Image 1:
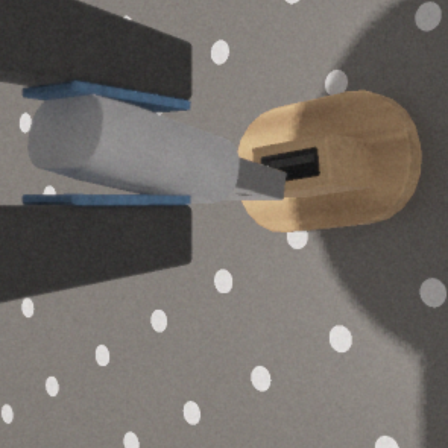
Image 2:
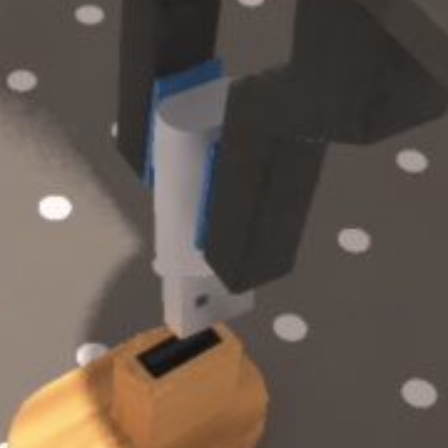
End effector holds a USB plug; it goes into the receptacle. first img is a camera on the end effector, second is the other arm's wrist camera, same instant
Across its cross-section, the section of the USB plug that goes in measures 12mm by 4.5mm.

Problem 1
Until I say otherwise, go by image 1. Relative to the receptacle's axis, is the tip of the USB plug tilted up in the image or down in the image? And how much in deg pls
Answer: down, 9.6 degrees
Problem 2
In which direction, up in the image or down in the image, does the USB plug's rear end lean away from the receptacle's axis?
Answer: up
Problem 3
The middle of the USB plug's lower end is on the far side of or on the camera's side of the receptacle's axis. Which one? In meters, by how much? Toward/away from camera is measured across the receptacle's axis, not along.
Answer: camera's side, 0.0017 m
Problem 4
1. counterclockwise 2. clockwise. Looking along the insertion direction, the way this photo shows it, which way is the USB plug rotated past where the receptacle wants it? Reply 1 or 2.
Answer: 2
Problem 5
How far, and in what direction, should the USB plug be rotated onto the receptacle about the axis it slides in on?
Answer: 6.5 degrees counterclockwise
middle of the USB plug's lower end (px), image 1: [255, 187]
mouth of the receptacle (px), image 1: [289, 166]
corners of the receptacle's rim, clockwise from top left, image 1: [259, 157], [317, 146], [320, 175], [262, 185]
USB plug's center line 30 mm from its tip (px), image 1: [101, 142]
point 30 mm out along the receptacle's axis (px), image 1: [158, 157]
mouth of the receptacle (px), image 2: [179, 348]
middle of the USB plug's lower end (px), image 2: [209, 315]
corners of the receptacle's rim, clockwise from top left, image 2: [133, 356], [202, 317], [224, 340], [155, 380]
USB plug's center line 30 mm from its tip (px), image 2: [209, 139]
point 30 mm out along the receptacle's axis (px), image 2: [196, 206]
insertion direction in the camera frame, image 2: [-0.04, 0.68, 0.73]
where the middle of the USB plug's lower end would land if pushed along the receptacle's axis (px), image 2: [202, 363]
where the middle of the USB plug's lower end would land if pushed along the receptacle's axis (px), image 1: [296, 188]
